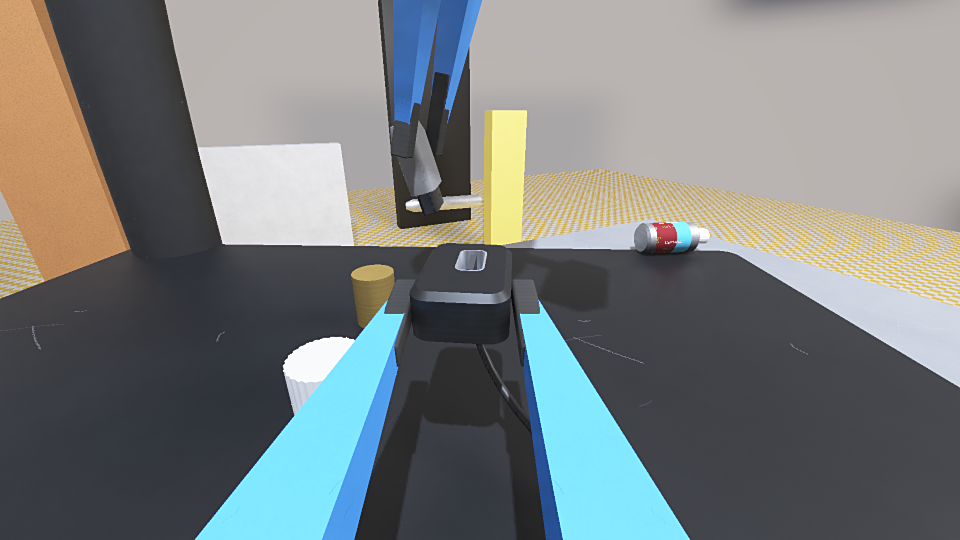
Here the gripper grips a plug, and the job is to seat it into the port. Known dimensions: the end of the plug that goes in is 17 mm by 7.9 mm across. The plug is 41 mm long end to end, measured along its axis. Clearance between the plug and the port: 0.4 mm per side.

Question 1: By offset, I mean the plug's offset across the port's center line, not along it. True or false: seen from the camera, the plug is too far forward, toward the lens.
False
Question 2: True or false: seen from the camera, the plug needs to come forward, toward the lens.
True
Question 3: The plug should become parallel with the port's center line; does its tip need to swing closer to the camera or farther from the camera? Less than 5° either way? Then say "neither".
neither
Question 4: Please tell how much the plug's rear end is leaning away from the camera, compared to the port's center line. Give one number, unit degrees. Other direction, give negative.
-1
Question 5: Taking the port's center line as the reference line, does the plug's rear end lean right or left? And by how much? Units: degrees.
left, 16°
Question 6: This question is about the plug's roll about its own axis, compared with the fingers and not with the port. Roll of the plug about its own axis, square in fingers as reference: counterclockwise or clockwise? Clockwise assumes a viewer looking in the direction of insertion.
counterclockwise
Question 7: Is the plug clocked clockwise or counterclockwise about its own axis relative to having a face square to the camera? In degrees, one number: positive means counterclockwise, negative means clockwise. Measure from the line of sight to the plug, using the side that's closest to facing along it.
-18
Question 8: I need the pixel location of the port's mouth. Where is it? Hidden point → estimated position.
[471, 259]
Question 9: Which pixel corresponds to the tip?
[434, 208]
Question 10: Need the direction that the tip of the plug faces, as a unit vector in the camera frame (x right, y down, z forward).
[0.28, 0.86, 0.43]
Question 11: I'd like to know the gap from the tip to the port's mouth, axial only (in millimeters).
2.6 mm
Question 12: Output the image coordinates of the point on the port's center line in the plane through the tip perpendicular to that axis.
[471, 252]
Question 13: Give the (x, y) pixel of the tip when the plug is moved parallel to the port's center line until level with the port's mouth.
[434, 213]
